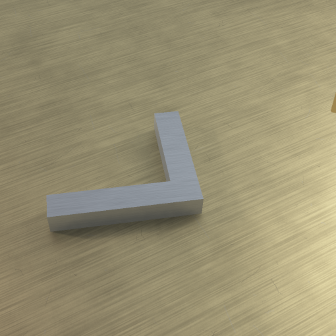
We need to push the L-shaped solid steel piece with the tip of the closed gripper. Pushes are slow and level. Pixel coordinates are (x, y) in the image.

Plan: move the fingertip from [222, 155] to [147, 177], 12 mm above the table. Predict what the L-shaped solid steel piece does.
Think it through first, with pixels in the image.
In the image, it goes mostly left.
The center of mass is at [146, 181].
The push's line passes through the center of mass.
Pushing left, through the center of mass, slides it with almost no turn.
Answer: It slides along with almost no turn.
